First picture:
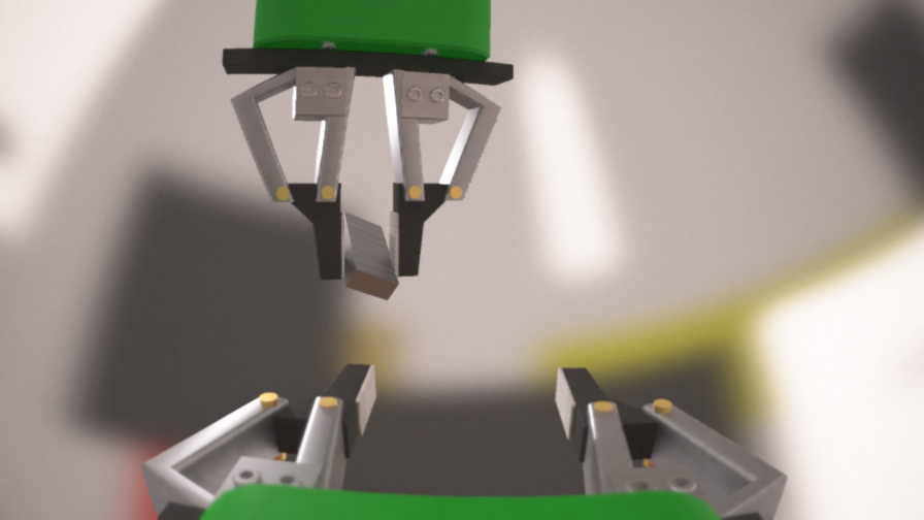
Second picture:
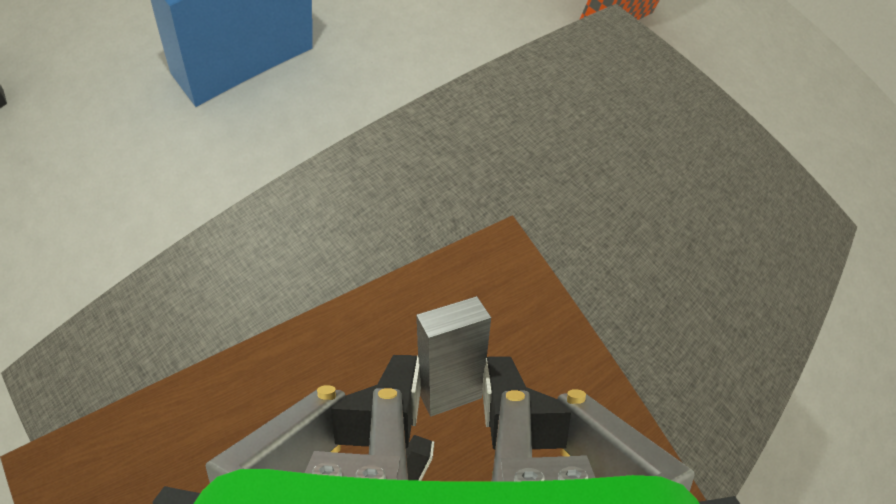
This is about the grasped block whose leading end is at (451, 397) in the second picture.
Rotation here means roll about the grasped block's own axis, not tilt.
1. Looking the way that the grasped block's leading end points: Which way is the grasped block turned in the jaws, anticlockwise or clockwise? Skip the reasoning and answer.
Anticlockwise
